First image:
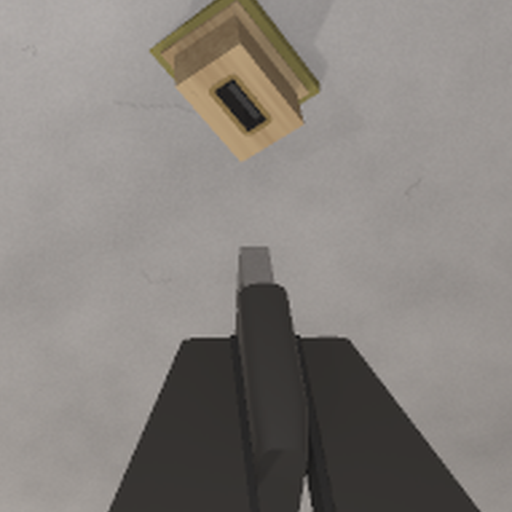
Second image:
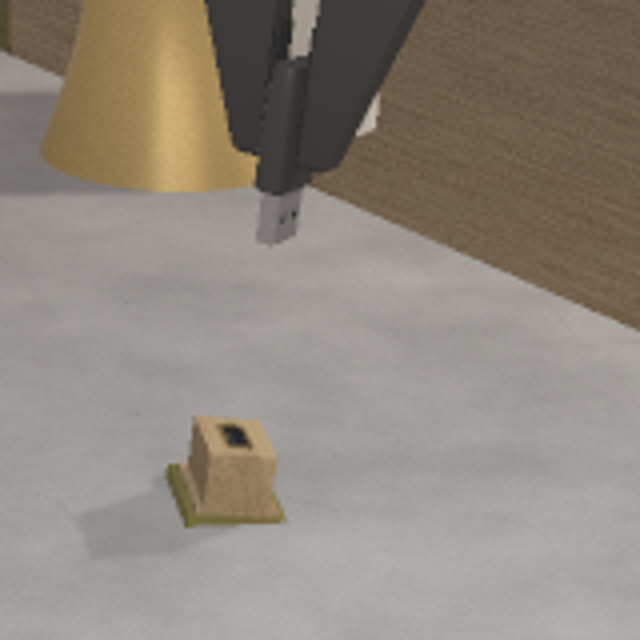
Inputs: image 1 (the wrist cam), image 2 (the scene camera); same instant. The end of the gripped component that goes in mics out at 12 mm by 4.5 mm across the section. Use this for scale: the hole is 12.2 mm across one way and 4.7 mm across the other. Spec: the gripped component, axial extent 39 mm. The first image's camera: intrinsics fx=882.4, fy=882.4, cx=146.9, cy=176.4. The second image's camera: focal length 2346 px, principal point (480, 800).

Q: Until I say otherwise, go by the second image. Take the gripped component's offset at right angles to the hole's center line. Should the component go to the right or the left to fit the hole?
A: It should go to the left.
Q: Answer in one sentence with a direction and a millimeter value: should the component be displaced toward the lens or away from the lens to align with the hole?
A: It should be displaced 1.8 mm toward the lens.
